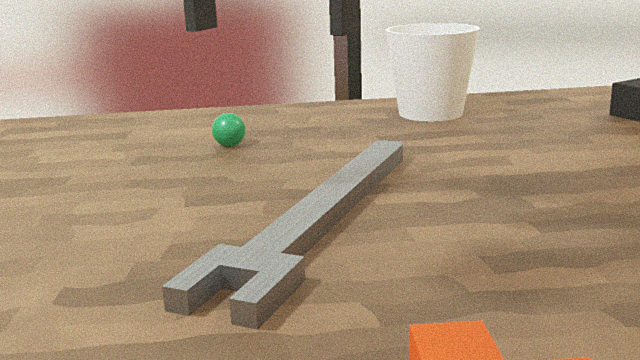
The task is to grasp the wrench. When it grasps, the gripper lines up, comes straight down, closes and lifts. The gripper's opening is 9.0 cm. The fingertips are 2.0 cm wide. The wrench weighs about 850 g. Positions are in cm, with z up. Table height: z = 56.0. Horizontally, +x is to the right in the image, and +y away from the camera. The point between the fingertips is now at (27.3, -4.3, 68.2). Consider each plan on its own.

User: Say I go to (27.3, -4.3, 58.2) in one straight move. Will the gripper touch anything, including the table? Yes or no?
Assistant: No

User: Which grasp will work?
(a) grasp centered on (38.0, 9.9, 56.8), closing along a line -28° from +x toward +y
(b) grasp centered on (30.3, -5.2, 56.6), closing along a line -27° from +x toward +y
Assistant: (b)

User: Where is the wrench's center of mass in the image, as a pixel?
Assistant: (315, 214)

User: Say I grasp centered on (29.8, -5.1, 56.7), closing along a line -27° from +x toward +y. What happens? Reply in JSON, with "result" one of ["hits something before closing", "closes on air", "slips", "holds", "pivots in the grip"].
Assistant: {"result": "holds"}

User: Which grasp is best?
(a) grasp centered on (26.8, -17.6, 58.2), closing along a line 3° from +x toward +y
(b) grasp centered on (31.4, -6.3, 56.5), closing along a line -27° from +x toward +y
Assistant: (b)

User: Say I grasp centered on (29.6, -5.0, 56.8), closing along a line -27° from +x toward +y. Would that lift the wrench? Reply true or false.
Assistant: true

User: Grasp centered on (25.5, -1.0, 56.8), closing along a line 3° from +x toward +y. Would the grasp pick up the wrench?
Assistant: No.

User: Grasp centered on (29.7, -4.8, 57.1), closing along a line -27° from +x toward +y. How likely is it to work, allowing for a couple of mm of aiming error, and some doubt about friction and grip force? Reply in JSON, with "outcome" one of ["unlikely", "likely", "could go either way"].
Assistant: {"outcome": "could go either way"}

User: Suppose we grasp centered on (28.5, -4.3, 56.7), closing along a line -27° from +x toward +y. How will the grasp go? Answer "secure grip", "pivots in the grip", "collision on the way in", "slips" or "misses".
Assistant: secure grip
